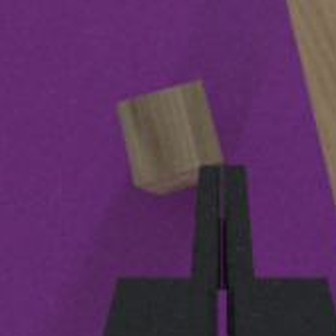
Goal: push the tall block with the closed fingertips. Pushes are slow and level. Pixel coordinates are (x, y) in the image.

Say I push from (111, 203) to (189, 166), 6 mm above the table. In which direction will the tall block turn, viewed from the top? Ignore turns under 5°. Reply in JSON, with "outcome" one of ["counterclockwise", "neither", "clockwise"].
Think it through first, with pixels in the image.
In the image, it goes mostly right.
The center of mass is at (178, 145). Projected to the push's height, it's at (184, 154).
The push's line passes below the center of mass.
Pushing right, below the center of mass, turns it counterclockwise.
Answer: {"outcome": "counterclockwise"}
